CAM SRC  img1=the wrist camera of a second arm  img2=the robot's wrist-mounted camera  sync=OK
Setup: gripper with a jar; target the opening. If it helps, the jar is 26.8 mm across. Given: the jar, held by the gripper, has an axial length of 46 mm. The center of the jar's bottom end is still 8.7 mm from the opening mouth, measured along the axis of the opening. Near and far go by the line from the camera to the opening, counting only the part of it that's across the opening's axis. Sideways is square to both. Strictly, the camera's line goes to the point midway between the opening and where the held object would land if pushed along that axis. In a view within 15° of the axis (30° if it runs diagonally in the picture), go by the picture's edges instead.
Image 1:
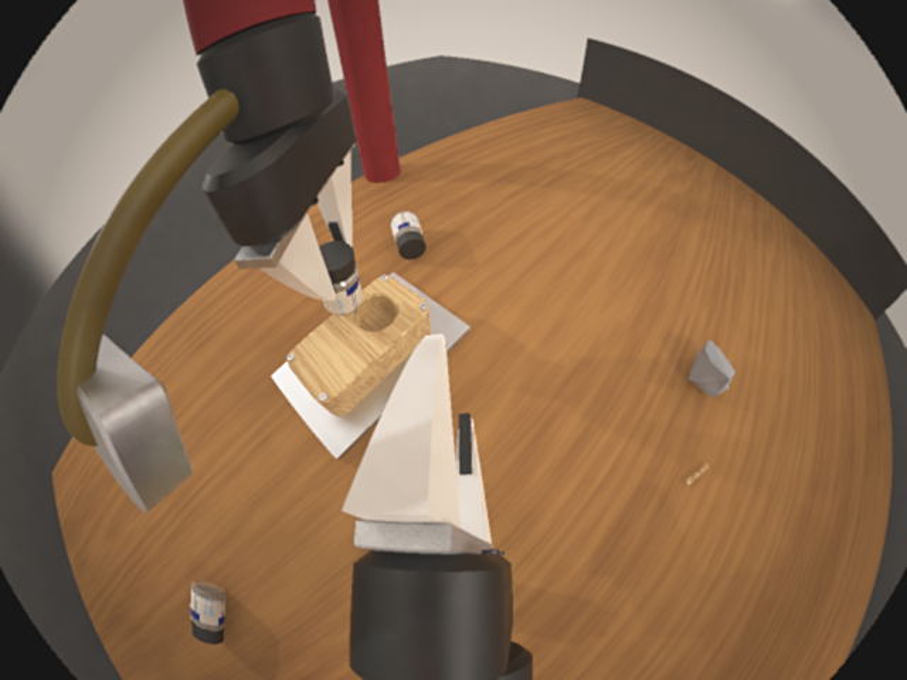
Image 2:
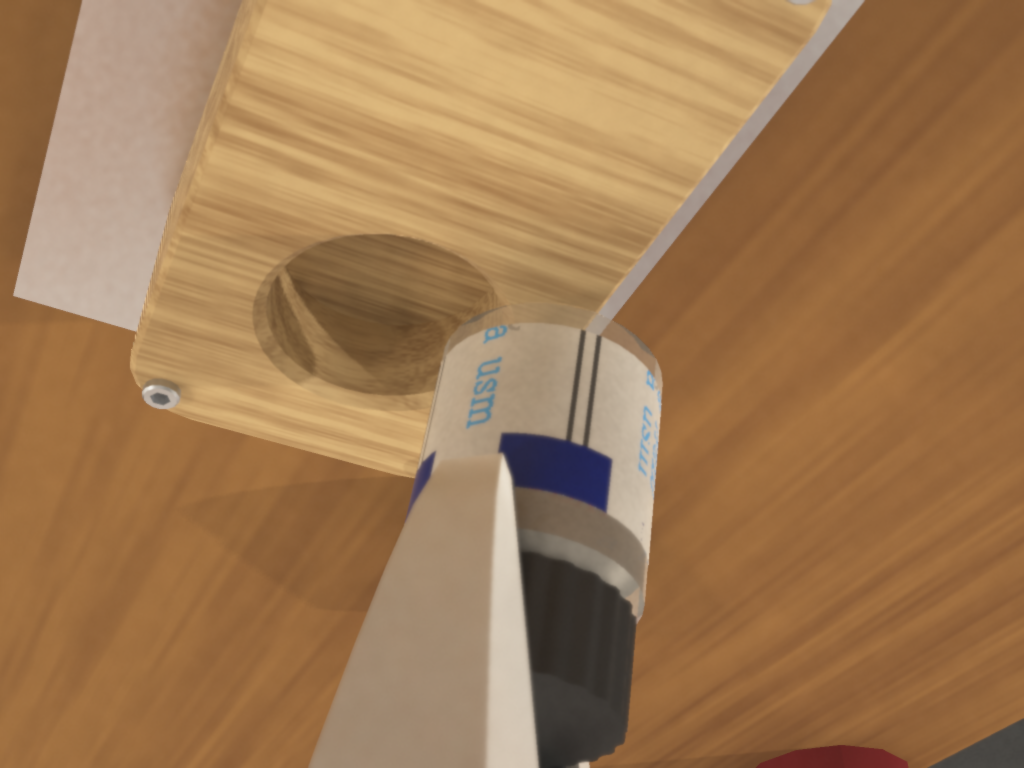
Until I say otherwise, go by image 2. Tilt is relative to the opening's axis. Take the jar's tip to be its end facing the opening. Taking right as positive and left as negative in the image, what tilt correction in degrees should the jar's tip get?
-8°

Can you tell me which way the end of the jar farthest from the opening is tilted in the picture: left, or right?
Left

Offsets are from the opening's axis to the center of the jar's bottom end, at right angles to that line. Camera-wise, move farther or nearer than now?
Farther

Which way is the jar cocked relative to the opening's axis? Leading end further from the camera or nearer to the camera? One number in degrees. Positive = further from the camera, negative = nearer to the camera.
-3

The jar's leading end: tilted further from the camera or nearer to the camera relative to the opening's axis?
nearer
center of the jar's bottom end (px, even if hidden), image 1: (343, 301)
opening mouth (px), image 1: (375, 311)
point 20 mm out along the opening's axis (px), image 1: (368, 293)
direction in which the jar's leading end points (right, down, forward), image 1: [-0.13, 0.50, 0.85]
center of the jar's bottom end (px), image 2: (553, 364)
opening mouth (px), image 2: (384, 329)
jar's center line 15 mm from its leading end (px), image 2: (537, 465)
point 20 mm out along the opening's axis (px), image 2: (373, 454)
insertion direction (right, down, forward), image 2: [0.00, -0.77, 0.64]
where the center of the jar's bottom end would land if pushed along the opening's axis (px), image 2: (551, 312)
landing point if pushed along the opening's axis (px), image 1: (347, 309)

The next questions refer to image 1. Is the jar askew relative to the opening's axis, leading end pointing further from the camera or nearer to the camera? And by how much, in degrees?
4 deg further

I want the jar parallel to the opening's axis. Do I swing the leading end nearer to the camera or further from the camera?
nearer
